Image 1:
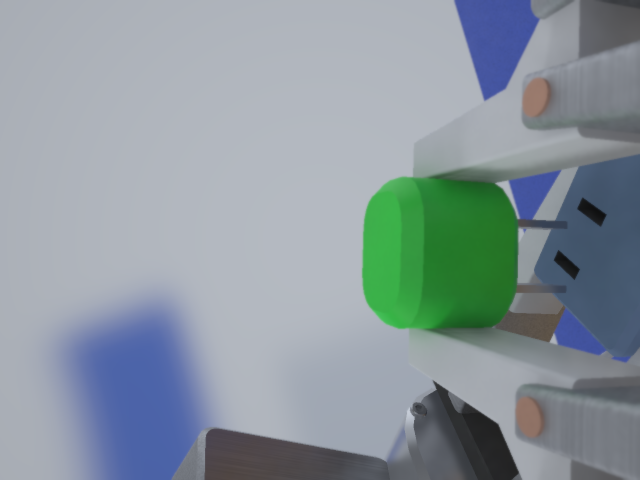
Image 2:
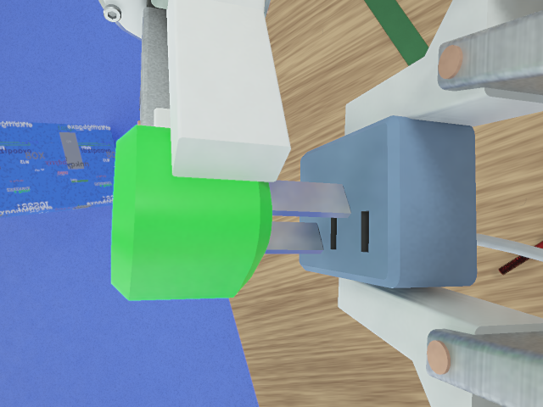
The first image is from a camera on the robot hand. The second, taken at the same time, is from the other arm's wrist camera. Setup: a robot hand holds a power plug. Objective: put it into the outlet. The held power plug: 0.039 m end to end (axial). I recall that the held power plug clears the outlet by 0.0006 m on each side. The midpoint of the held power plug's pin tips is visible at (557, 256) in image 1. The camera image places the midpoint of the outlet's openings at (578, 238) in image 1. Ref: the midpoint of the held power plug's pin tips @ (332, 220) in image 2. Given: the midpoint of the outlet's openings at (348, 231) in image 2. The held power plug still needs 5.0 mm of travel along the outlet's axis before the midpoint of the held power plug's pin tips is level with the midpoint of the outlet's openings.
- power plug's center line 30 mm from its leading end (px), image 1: (422, 253)
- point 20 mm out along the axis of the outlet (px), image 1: (493, 235)
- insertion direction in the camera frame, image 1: [0.96, 0.03, 0.26]
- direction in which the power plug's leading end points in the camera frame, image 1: [0.96, 0.03, 0.26]
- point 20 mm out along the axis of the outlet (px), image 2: (250, 229)
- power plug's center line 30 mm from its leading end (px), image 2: (169, 215)
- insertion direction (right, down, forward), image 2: [0.95, 0.04, 0.32]
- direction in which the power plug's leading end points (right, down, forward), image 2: [0.95, 0.04, 0.32]
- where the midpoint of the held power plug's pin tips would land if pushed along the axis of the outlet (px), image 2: (356, 221)
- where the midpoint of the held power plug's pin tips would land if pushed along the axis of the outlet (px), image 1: (577, 257)
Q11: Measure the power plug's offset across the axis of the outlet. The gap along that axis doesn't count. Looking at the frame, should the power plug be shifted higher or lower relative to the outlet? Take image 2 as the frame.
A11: Lower
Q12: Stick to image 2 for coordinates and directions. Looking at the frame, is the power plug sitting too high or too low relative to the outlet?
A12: Too high
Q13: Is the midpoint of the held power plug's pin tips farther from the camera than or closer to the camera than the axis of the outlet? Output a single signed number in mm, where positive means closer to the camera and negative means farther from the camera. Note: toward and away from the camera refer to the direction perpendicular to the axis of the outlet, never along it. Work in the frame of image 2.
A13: 3
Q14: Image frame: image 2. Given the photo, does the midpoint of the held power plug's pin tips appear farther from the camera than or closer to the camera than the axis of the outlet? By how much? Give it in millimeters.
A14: closer, 3 mm
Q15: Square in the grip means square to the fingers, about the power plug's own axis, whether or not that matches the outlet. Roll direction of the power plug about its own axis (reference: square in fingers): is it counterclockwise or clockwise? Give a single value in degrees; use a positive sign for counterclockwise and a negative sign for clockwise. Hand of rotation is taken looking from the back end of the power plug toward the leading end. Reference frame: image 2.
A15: 0.0
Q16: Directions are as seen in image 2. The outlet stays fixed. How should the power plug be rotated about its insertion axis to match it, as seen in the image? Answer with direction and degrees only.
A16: clockwise 31.7 degrees
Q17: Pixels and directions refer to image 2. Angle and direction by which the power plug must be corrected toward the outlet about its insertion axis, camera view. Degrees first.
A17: 31.7° clockwise
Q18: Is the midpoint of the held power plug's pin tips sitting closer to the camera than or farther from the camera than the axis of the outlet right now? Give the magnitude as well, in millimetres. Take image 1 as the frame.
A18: 0 mm
